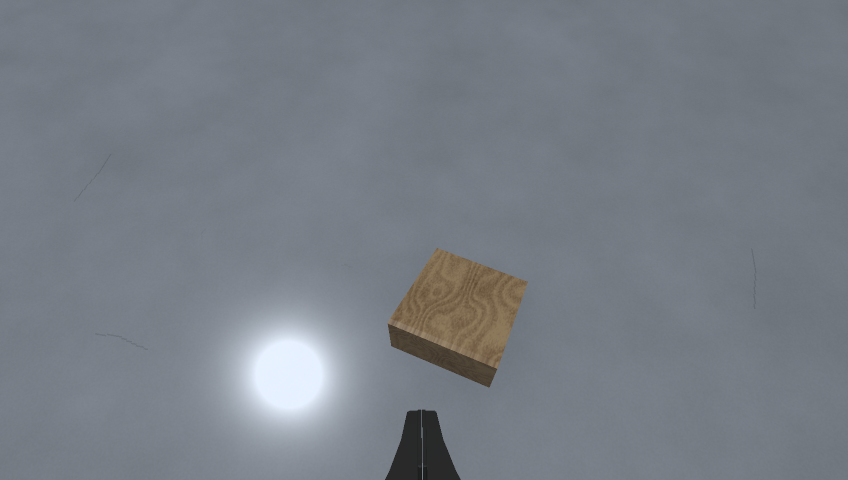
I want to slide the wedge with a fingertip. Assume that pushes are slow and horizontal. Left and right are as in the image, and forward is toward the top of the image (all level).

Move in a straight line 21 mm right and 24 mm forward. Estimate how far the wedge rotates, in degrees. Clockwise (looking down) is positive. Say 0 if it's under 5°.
-19
